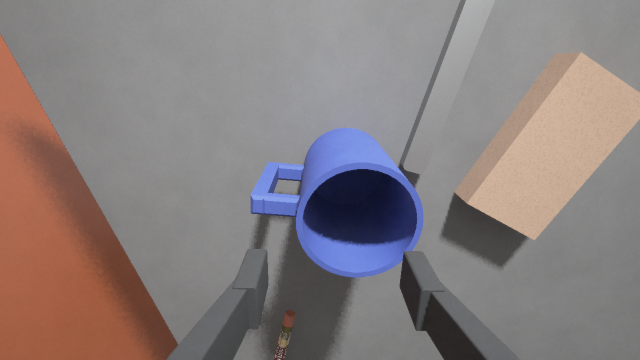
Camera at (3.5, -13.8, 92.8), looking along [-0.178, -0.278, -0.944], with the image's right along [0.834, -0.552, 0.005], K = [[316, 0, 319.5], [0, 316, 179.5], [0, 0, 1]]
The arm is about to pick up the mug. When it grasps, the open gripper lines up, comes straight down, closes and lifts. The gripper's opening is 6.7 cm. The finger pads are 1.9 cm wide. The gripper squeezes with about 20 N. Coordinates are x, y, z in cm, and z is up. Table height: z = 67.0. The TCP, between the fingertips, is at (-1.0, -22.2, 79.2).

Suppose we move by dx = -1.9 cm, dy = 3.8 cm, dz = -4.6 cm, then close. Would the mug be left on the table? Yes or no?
No

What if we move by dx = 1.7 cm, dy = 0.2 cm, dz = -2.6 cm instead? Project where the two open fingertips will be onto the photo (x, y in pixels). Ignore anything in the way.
(296, 223) and (413, 224)

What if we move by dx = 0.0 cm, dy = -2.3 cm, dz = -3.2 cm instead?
(298, 264) and (406, 265)
